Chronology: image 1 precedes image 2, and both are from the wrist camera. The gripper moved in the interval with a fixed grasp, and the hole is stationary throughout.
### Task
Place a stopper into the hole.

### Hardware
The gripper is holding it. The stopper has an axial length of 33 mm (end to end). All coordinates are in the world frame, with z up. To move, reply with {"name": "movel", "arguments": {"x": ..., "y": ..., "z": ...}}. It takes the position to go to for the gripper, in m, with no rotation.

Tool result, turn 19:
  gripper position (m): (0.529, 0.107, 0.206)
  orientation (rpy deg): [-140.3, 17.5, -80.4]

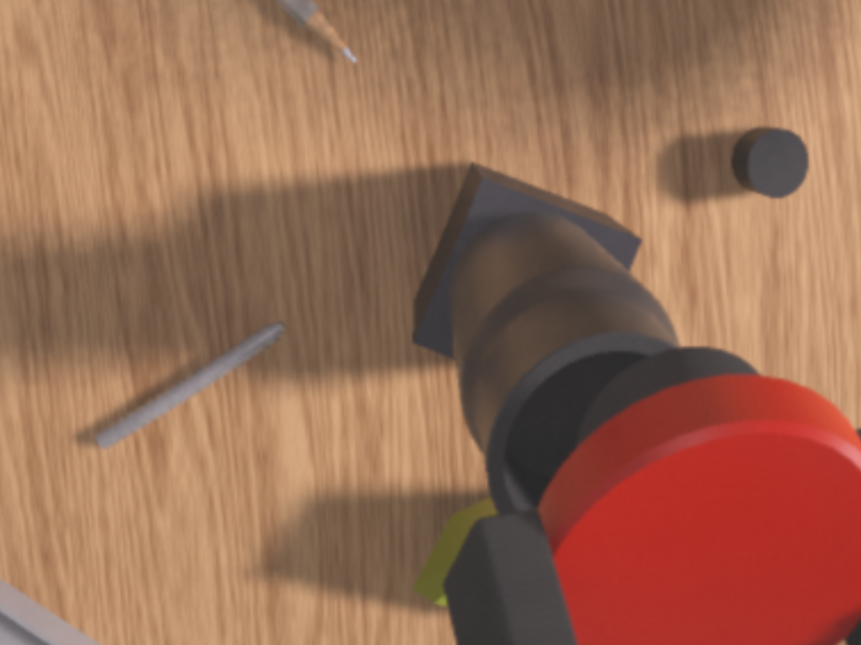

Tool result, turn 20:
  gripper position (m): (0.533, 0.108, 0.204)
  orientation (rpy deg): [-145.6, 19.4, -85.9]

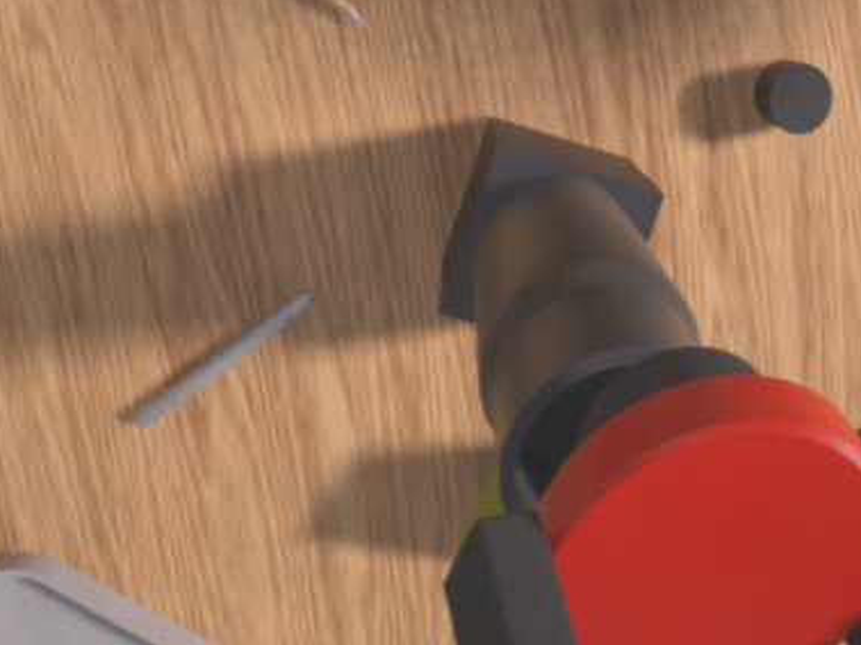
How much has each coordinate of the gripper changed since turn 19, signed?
(0.004, 0.001, -0.002)
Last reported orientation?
[-145.6, 19.4, -85.9]
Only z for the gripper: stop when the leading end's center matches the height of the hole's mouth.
{"name": "movel", "arguments": {"x": 0.533, "y": 0.108, "z": 0.192}}
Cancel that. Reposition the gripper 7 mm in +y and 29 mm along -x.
{"name": "movel", "arguments": {"x": 0.504, "y": 0.115, "z": 0.204}}
